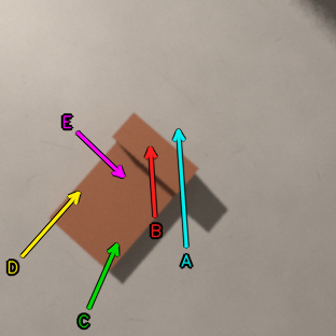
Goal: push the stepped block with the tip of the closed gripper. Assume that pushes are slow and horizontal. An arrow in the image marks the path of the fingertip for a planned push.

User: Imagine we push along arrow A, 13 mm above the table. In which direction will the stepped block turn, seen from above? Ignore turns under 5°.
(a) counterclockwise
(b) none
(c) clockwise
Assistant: a
